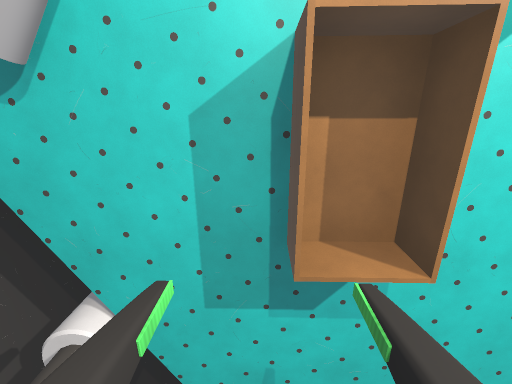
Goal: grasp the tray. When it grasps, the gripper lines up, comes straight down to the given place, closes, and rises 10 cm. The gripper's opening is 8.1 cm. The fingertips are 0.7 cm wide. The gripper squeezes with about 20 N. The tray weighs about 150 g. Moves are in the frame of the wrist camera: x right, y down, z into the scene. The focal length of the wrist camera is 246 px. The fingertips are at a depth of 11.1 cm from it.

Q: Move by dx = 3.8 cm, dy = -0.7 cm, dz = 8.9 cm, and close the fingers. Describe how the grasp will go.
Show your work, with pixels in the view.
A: Open fingertips: [256, 235] and [356, 236]
Their height above the table: 3.1 cm
Way in: clear.
The fingers overlap it by 2.5 cm from their tips.
Width at the pads: 0.3 cm
Once gripped, the pads press on it head-on.
Weight: about 150 g
Center of mass: [361, 155], 8.1 cm horizontally from the middle of where it's gripped
The pads can hold that.
Answer: It's held firmly, and lifts cleanly.

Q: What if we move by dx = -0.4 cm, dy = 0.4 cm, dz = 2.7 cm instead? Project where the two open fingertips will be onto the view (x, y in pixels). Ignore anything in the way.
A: [183, 274] and [327, 276]

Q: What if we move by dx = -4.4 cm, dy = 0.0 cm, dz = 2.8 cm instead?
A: [112, 267] and [254, 269]

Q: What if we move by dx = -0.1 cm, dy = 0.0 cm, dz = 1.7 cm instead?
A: [182, 273] and [337, 275]

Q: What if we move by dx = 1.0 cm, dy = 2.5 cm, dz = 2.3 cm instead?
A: [206, 316] and [355, 319]

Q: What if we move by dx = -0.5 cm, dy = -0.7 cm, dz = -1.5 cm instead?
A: [148, 282] and [356, 285]

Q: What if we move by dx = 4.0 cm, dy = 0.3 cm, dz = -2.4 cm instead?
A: [263, 321] and [496, 325]

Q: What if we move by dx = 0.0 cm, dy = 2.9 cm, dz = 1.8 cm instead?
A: [184, 327] and [339, 331]
